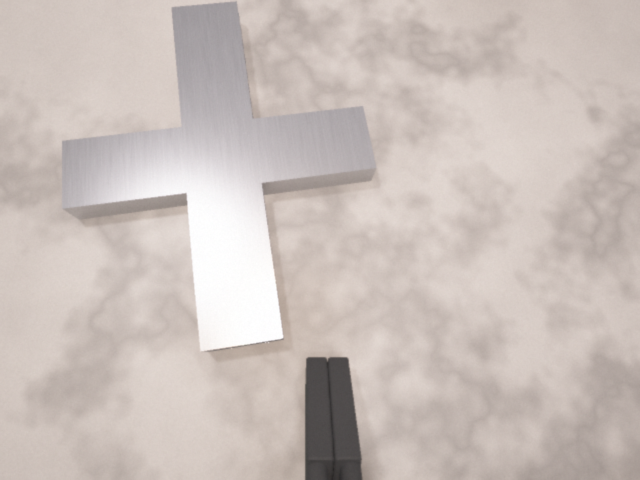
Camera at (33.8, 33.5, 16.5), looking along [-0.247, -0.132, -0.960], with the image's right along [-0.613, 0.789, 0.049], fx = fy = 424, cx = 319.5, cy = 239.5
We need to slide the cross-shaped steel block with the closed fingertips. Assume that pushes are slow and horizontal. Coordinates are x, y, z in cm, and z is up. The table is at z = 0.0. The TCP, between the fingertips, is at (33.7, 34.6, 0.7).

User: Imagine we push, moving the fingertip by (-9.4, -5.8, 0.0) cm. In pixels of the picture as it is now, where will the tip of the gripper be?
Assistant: (353, 108)

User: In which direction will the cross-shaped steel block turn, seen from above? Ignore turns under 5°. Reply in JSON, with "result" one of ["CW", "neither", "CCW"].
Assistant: {"result": "CCW"}
